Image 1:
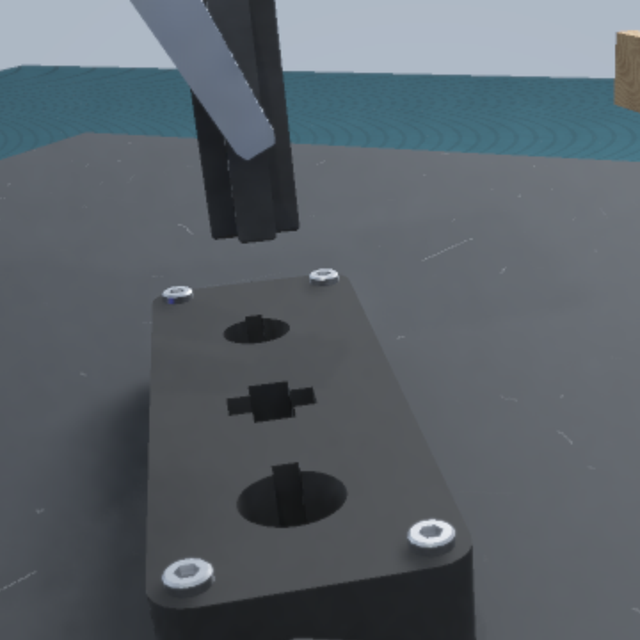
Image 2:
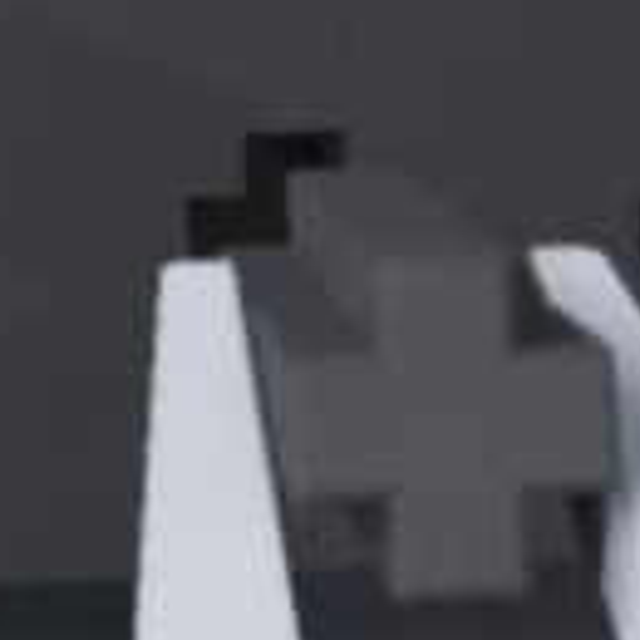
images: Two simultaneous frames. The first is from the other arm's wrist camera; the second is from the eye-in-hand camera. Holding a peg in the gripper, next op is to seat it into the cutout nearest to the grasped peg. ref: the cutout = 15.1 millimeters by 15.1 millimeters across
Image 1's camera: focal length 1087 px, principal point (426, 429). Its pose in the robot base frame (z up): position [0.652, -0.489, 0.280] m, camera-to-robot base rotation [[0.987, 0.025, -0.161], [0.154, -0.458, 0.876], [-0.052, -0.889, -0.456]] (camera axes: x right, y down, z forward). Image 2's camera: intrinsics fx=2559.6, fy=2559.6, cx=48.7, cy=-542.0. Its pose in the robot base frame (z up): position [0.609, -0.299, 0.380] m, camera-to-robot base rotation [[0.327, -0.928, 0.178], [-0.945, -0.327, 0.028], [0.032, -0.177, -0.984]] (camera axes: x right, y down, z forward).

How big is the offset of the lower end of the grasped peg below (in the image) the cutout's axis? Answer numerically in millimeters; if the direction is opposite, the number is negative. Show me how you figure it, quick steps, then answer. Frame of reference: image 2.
Leading end at (343, 295), cutout at (299, 246)
Gap along the axis ≈ 29.6 mm
Pushed straight in, it lands at (280, 232)
Its miss has a component of 13.8 px toward the top of the picture
Scale that way ≈ 15.32 px/mm
Offset = 13.8 / 15.32 = 0.9 mm
Final answer: -0.9

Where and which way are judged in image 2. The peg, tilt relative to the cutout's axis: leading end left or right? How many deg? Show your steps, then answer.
Leading end at (343, 295)
30 mm back along its center line: (426, 392)
If it were straight, that would be at (440, 392)
The difference has a component of 14.0 px left
At about 22.14 px/mm, that's 14.0 / 22.14 = 0.6 mm
Its back end leans asin(0.6 / 30) = 1° that way, so its leading end points right
Final answer: 1° right

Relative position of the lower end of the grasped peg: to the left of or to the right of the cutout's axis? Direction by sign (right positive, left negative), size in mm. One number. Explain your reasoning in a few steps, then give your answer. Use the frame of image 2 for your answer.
Leading end at (343, 295), cutout at (299, 246)
Gap along the axis ≈ 29.6 mm
Pushed straight in, it lands at (280, 232)
Its miss has a component of 18.9 px left
Scale that way ≈ 14.7 px/mm
Offset = 18.9 / 14.7 = 1.3 mm
Final answer: -1.3

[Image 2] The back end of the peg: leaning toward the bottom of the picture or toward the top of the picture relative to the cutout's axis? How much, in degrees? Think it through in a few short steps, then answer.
Leading end at (343, 295)
30 mm back along its center line: (426, 392)
If it were straight, that would be at (440, 392)
The difference has a component of 0.3 px toward the bottom of the picture
At about 23.35 px/mm, that's 0.3 / 23.35 = 0.0 mm
Its back end leans asin(0.0 / 30) = 0° that way
Final answer: 0°

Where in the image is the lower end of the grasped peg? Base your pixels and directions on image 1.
(255, 231)

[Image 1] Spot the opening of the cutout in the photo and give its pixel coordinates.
(271, 401)

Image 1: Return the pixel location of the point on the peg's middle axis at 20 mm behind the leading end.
(238, 103)

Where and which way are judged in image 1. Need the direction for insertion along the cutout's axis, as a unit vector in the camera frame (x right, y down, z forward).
[0.05, 0.89, 0.46]

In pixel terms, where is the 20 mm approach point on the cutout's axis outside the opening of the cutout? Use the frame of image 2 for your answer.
(342, 288)

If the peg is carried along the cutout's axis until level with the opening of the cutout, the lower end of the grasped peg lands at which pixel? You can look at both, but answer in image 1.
(276, 397)

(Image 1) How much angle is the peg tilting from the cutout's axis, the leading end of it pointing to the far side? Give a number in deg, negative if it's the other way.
-1
